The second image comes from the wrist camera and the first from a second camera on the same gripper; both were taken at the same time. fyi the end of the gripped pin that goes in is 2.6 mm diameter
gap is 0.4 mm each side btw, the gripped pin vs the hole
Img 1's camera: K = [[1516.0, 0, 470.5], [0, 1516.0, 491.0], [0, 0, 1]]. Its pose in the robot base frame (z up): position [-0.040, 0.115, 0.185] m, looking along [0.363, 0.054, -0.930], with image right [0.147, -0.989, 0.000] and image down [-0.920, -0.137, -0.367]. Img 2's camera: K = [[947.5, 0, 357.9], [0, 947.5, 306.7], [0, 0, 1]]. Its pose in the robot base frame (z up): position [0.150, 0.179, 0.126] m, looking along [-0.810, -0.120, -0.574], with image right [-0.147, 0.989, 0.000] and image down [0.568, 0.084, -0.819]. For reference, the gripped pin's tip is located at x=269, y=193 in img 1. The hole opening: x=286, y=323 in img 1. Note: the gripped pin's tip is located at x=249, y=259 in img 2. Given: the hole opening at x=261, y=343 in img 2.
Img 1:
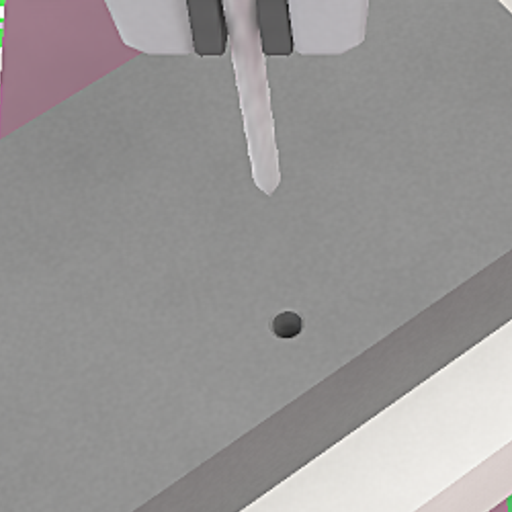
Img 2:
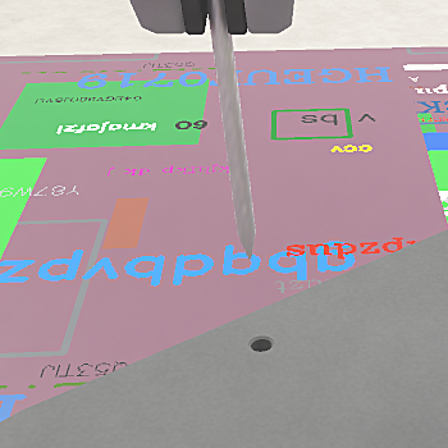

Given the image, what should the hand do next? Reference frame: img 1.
Swing the gripped pin's tail end 10° away from the camera, pivoting on its tip. Move the gripped pin 1 mm left and 5 mm towards the camera. Then push it straight in.
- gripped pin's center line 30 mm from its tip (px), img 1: x=246, y=46
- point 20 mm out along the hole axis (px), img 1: x=263, y=227
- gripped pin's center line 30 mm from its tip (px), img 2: x=222, y=42
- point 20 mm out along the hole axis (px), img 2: x=253, y=233
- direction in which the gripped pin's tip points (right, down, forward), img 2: [0.07, 0.90, 0.43]
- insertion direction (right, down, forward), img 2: [0.00, 0.82, 0.57]
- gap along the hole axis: 19 mm
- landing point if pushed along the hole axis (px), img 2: x=257, y=362
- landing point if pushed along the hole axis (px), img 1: x=290, y=285
